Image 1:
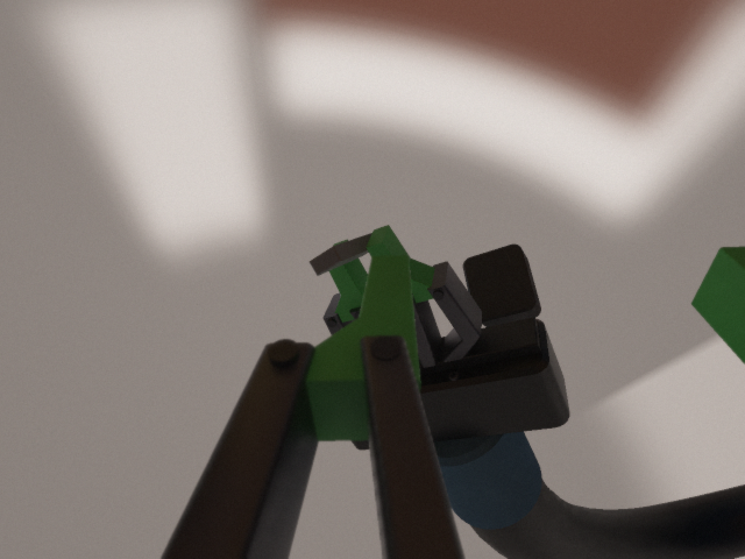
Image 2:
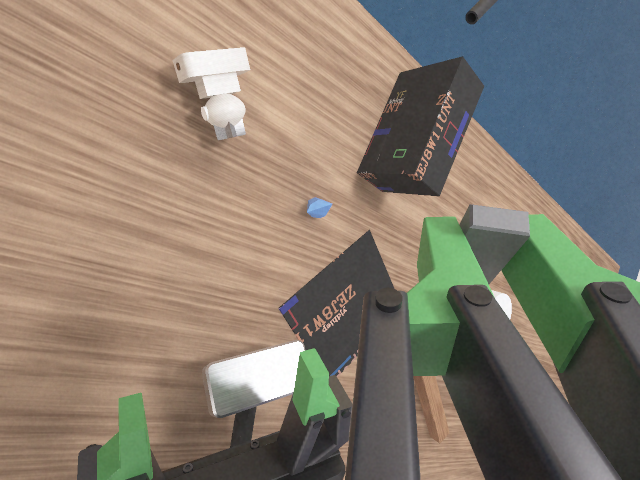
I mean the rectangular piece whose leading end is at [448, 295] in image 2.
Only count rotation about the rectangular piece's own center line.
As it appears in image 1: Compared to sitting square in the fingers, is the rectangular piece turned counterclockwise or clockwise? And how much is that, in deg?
Counterclockwise, 11.6°
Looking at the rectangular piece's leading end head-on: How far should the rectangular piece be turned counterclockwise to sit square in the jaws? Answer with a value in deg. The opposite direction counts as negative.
-11.6
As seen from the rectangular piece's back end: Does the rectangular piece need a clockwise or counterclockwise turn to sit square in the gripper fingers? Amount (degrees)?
Counterclockwise, 11.6°
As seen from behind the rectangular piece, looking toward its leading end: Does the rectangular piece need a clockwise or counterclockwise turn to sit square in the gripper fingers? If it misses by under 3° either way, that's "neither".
Counterclockwise
